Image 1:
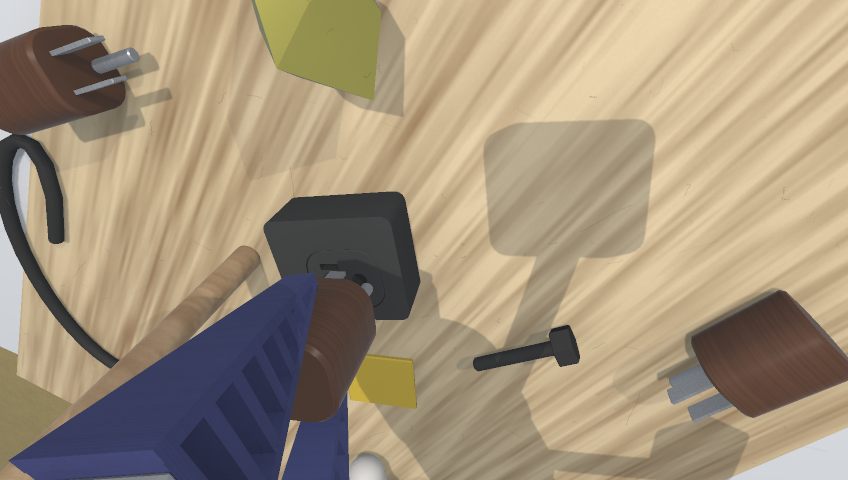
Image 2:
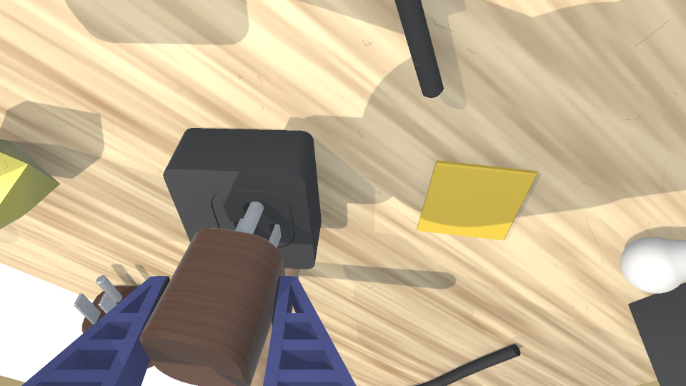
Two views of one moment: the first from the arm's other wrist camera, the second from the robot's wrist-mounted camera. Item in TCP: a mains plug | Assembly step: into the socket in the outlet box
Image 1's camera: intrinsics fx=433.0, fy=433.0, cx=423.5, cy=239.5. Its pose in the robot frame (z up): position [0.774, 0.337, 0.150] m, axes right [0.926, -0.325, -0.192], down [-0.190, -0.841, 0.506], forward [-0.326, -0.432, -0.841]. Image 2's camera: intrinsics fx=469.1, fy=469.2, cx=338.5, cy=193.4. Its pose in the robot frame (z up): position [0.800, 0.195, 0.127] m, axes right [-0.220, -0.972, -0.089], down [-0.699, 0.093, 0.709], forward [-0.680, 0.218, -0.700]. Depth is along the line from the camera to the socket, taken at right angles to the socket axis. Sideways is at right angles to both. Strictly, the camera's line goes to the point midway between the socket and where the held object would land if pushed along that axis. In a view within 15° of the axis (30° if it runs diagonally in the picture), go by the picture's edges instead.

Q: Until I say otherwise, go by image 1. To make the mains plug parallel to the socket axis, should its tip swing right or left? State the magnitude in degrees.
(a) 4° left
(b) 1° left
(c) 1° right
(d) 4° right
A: a

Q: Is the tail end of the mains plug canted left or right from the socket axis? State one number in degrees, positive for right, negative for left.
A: -4

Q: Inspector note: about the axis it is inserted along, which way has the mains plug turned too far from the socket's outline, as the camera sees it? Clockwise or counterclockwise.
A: clockwise

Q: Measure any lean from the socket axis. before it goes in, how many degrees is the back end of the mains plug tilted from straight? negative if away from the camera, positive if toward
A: +5°

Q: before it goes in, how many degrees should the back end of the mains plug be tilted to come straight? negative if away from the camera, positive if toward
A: -5°

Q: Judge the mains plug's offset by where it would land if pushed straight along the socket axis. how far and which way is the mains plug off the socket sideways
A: 4.0 mm right

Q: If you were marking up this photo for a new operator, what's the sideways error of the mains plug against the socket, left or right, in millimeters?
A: Right, 4.0 mm
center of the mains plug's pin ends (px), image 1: x=353, y=287
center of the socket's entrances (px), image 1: x=345, y=280
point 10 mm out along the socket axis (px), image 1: x=336, y=296
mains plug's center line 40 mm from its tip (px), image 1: x=307, y=352
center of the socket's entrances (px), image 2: x=254, y=220
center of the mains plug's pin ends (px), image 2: x=259, y=217
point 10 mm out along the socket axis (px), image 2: x=247, y=242
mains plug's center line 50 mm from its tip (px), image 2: x=200, y=352
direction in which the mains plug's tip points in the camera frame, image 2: [0.20, -0.70, 0.68]
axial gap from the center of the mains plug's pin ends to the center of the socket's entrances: 1.0 mm
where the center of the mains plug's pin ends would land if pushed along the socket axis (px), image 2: x=260, y=214
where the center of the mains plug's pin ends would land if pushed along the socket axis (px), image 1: x=354, y=285

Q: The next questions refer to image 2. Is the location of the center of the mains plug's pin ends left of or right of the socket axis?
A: right

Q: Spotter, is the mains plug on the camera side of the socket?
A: Yes

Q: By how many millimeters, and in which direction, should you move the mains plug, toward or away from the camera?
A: 3.7 mm away from the camera
